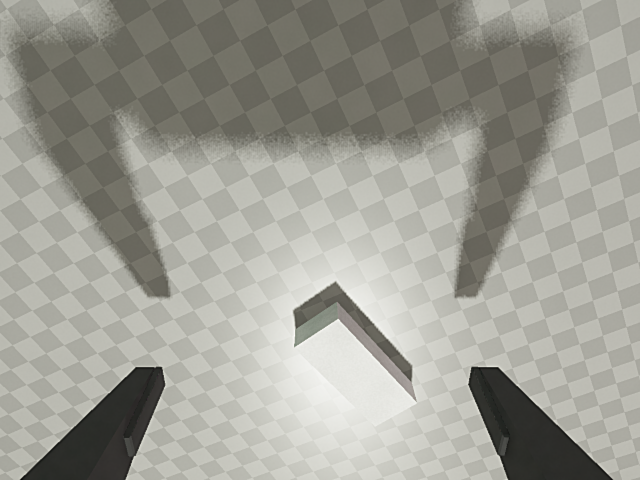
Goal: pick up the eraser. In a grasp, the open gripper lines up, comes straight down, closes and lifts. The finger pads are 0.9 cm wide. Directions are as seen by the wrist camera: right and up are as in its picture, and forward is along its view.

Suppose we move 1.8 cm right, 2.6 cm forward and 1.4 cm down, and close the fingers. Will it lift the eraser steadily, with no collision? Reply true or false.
true

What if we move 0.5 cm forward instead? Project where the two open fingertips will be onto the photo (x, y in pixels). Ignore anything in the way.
(168, 371) and (465, 371)

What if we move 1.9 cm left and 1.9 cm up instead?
(110, 322) and (415, 322)

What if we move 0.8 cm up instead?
(164, 353) and (469, 353)
